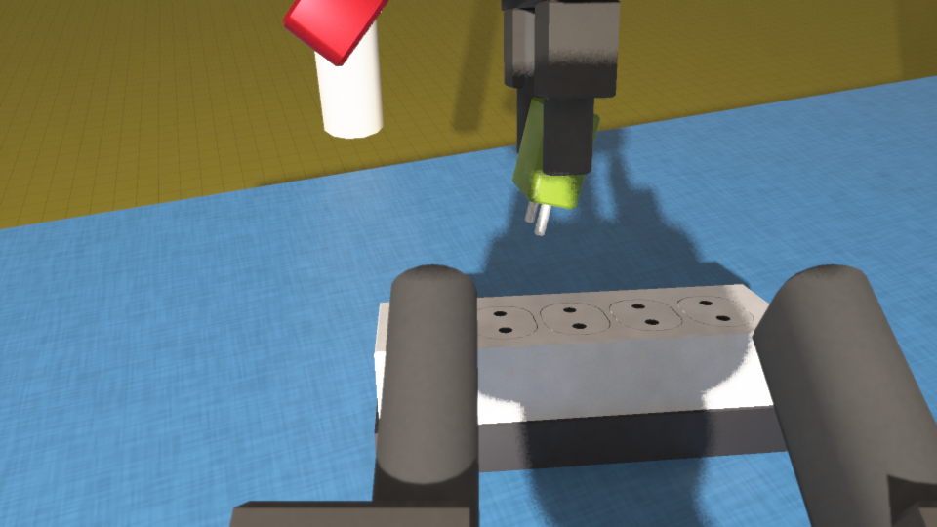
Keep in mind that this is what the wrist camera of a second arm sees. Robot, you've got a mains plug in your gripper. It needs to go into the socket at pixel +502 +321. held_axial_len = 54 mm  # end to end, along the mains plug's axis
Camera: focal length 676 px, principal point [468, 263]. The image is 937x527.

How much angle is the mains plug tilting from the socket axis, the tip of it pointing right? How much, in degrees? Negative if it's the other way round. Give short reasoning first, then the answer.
Tip at [533, 228]
20 mm back along its center line: [544, 184]
If it were straight, that would be at [534, 183]
The difference has a component of 10.8 px right
At about 2.32 px/mm, that's 10.8 / 2.32 = 4.7 mm
Its tail end leans asin(4.7 / 20) = 14° that way, so its tip points left
Answer: -14
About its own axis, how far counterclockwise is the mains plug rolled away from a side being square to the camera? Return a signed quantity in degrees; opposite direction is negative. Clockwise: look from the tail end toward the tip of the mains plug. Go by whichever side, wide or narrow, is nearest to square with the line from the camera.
17
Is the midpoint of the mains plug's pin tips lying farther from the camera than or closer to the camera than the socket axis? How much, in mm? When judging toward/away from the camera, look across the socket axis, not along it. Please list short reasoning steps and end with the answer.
Tip at [533, 228], socket at [502, 321]
Gap along the axis ≈ 44.1 mm
Pushed straight in, it lands at [532, 319]
Its miss has a component of 2.1 px farther from the camera
Scale that way ≈ 0.86 px/mm
Offset = 2.1 / 0.86 = 2.4 mm
Answer: 2.4 mm farther
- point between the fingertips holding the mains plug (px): [551, 162]
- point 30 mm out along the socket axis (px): [502, 259]
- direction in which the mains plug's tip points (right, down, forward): [-0.21, 0.93, 0.31]
